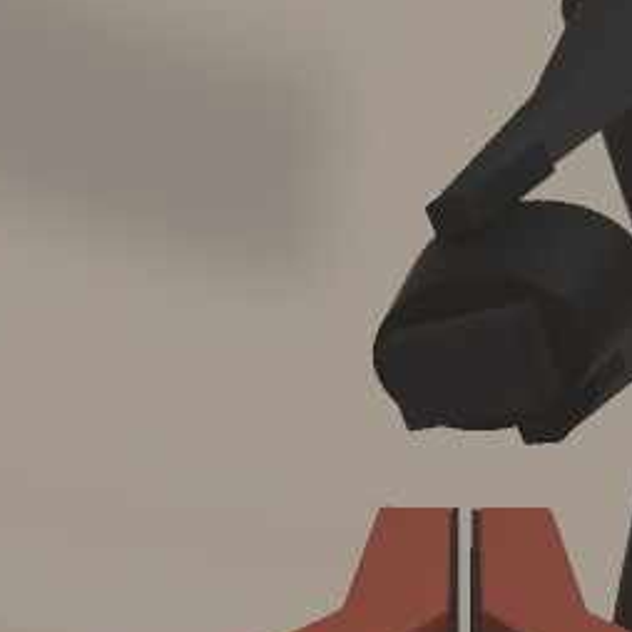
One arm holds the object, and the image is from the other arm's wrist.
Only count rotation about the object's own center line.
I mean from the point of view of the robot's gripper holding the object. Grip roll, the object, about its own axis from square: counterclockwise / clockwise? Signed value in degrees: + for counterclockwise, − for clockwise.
3
